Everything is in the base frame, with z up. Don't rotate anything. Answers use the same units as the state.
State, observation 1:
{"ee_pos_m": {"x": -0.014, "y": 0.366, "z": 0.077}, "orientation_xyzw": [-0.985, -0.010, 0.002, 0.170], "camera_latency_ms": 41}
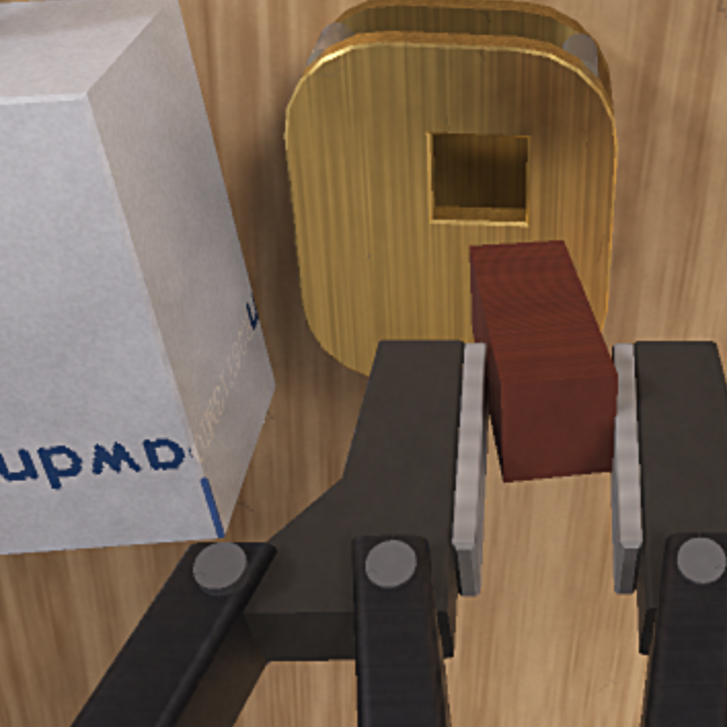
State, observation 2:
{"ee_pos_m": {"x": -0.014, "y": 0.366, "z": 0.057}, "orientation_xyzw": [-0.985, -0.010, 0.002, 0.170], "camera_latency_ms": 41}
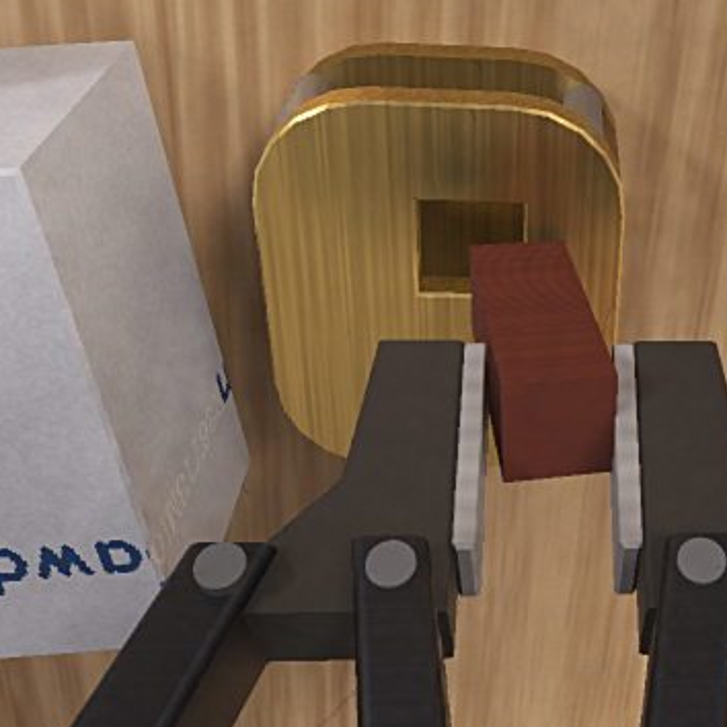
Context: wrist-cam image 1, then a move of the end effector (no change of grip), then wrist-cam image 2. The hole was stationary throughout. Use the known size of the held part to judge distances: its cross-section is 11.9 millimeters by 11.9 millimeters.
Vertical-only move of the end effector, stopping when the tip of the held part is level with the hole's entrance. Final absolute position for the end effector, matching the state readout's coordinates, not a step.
{"x": -0.014, "y": 0.366, "z": 0.054}
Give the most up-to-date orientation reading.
[-0.985, -0.010, 0.002, 0.170]
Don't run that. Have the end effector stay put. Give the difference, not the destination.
{"x": 0.000, "y": 0.000, "z": 0.000}
